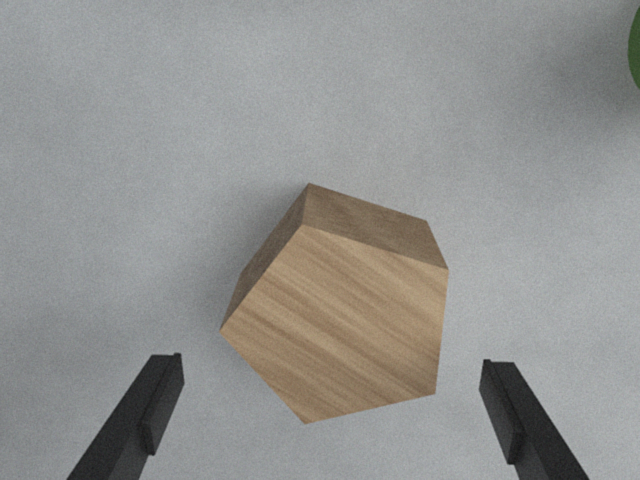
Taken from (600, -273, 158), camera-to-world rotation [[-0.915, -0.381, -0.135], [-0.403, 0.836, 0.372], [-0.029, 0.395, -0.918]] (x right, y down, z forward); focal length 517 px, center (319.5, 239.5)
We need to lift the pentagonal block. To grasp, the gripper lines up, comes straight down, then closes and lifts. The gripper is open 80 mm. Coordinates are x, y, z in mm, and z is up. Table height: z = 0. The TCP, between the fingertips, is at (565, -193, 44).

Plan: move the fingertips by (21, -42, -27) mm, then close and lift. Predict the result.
The fingers miss it, and close on air.

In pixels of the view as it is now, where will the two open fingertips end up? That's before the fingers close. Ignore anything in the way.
(184, 172) and (469, 175)

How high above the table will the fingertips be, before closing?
17 mm

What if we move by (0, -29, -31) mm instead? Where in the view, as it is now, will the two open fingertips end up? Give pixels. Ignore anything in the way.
(240, 232) and (504, 236)

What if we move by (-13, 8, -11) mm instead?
(227, 381) and (496, 387)

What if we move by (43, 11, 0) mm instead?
(18, 343) and (316, 349)

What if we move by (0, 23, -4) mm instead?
(163, 416) and (435, 423)

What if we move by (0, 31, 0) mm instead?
(151, 446) and (425, 452)

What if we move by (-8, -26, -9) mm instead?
(250, 285) and (549, 290)
